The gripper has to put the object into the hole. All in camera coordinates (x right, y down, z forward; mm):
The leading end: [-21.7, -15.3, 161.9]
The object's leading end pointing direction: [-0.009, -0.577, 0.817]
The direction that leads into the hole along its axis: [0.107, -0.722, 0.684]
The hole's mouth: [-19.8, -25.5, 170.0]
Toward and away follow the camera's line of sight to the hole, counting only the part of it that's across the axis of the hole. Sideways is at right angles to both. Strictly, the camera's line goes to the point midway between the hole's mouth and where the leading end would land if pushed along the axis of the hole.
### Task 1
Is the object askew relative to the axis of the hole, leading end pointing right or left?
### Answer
left

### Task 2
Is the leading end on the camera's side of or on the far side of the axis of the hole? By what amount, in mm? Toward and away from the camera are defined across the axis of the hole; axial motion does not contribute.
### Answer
far side, 1 mm

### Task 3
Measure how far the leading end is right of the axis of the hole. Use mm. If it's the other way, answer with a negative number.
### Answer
0

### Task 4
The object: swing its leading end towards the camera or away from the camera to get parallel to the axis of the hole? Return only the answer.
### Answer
towards
